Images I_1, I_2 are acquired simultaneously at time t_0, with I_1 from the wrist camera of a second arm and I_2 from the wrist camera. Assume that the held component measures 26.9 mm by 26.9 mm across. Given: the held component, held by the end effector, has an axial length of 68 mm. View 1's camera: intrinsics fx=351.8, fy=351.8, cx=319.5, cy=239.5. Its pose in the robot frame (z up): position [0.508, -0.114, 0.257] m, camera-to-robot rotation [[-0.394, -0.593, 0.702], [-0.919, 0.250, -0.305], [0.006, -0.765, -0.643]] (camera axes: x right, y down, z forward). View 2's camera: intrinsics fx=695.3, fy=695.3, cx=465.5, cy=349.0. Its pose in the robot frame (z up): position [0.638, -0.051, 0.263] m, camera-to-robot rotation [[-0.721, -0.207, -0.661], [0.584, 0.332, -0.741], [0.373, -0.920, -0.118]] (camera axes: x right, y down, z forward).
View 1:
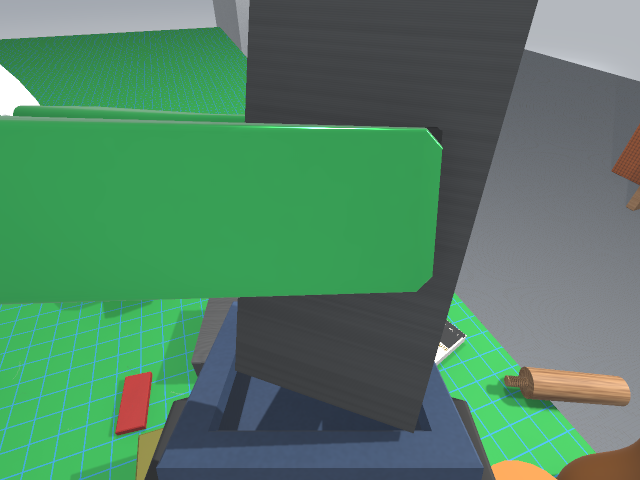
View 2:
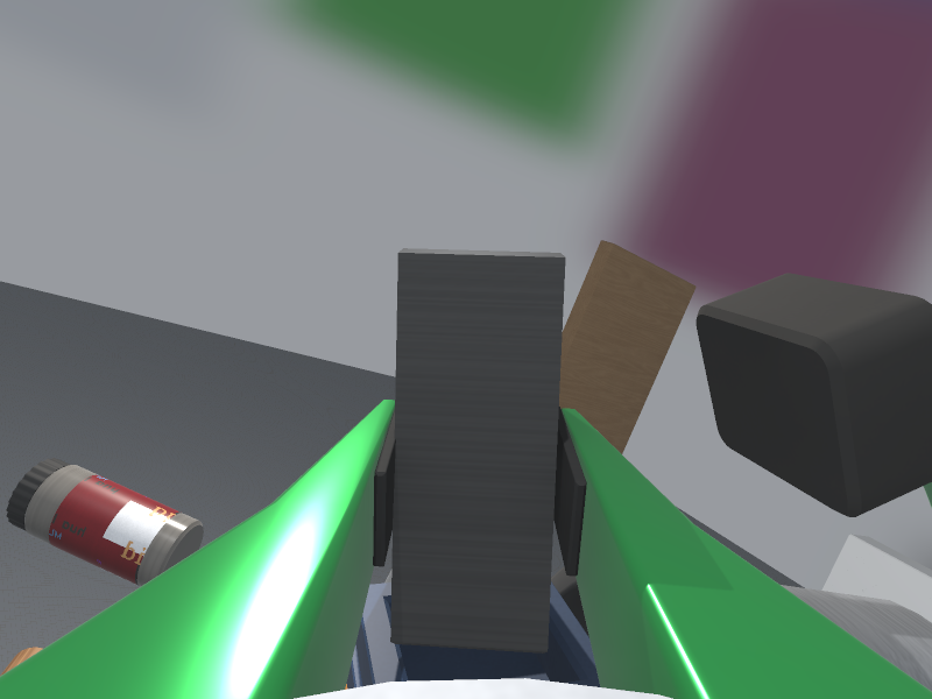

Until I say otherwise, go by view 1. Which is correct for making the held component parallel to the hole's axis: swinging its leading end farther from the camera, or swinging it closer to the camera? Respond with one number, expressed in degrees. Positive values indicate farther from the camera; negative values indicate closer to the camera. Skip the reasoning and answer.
-1
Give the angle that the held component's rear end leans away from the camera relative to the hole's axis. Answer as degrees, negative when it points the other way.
-1
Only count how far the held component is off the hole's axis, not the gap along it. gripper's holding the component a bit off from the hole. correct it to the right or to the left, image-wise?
to the left
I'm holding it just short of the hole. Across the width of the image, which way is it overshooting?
To the right.
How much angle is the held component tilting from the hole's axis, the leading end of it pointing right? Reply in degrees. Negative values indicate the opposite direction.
-7
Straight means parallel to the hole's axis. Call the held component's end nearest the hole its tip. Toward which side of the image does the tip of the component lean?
Left
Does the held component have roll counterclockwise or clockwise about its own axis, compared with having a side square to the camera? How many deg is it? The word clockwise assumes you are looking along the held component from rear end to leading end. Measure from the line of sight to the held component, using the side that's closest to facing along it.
9° clockwise
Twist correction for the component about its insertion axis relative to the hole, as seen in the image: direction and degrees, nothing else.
counterclockwise 18°
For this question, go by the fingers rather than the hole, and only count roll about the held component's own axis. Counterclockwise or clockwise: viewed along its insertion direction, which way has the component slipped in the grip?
It has slipped clockwise in the grip.
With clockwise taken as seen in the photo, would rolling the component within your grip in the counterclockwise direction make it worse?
No
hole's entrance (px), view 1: (320, 357)
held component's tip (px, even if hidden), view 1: (341, 349)
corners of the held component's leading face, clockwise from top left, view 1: (301, 298), (418, 330), (407, 431), (241, 372)
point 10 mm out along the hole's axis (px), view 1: (320, 309)
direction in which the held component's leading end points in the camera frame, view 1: [-0.12, 0.93, 0.35]
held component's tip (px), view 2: (472, 613)
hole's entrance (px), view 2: (477, 634)
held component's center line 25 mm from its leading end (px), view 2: (476, 485)
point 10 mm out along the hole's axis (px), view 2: (480, 585)
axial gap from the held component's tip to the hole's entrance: 1.9 mm
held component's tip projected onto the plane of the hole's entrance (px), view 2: (472, 621)
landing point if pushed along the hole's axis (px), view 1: (341, 357)
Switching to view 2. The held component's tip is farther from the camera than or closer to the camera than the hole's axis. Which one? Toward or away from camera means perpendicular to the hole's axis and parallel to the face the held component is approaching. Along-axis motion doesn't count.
farther
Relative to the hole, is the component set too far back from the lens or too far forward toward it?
Too far back from the lens, 3.7 mm.
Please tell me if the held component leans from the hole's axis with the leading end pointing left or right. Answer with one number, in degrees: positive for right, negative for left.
1
